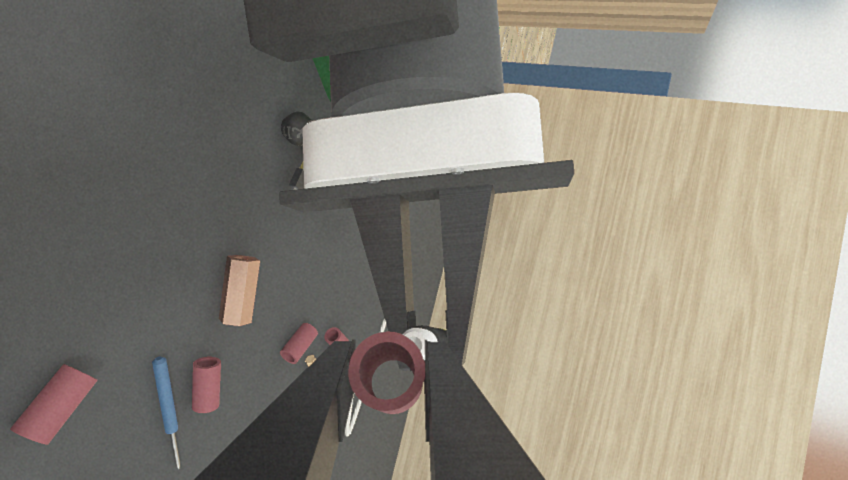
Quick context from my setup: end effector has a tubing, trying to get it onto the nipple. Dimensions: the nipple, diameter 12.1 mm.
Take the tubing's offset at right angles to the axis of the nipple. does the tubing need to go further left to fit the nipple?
no

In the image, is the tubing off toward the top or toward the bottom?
Bottom

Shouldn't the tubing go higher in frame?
Yes

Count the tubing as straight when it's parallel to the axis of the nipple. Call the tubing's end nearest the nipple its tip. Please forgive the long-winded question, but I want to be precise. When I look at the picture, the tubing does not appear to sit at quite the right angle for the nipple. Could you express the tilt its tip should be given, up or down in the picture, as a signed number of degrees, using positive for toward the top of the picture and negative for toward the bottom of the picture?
+9°

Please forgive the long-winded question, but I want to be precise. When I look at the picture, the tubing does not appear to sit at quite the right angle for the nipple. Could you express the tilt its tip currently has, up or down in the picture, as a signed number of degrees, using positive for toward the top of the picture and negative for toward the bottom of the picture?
-9°

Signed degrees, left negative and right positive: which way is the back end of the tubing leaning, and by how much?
+13°
